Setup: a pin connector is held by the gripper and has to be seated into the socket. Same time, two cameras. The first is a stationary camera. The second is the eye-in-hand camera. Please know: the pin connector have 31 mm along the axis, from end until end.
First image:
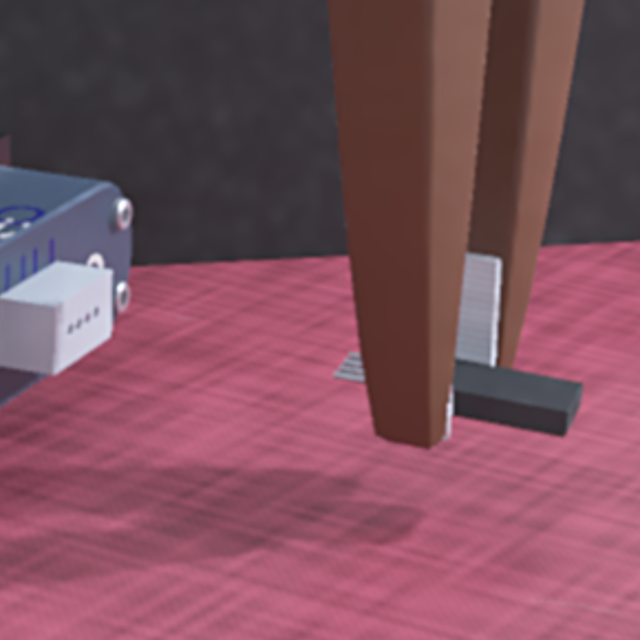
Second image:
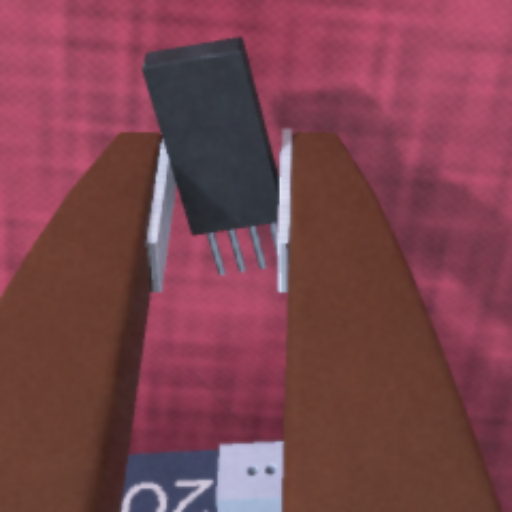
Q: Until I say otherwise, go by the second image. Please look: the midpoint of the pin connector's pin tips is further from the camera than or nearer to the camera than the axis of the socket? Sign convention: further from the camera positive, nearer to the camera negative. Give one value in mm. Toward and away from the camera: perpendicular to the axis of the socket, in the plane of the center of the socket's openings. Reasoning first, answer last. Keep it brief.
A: The second image: leading end at [252, 268], socket at [280, 468]
The first image: leading end at [341, 365], socket at [83, 321]
Let g be the gap along the axis, d the offset away from the second image's camera, and s the offset to the right in the second image
s ≈ 0.0 mm
In the second image it looks 23.5 mm out along the axis: 0.64 g + 0.77 d = 23.5
In the first image it looks 33.3 mm out along the axis: 0.91 g + 0.19 d - 0.36 s = 33.3
Solving: g = 36.6 mm, d = 0.1 mm
Answer: 0.1
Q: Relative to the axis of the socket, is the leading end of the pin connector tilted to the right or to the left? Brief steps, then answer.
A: Leading end at [252, 268]
30 mm back along its center line: [193, 55]
If it were straight, that would be at [224, 63]
The difference has a component of 30.3 px to the left
At about 9.16 px/mm, that's 30.3 / 9.16 = 3.3 mm
Its rear end leans asin(3.3 / 30) = 6° that way, so its leading end points to the right
Answer: Right
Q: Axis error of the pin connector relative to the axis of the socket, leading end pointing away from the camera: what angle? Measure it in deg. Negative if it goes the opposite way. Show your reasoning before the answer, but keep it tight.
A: If it were straight, the pin connector would be seen about 48° from end-on
It's seen about 54° from end-on
Its rear end leans 54 - 48 = 6° further from the camera, so its leading end points nearer to the camera
Answer: -6
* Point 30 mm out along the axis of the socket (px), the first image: [295, 356]
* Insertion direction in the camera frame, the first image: [-0.95, -0.13, 0.29]
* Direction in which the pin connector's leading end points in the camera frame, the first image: [-0.97, -0.18, 0.15]
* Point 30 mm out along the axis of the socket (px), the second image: [258, 307]
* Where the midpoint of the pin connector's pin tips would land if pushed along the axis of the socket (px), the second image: [280, 467]
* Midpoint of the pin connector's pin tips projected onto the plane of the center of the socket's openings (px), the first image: [83, 323]
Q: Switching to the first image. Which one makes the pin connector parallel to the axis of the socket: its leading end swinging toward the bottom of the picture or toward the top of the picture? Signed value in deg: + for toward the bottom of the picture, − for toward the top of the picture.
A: 2
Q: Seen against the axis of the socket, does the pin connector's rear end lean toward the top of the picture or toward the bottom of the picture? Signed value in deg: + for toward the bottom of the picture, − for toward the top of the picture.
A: 2
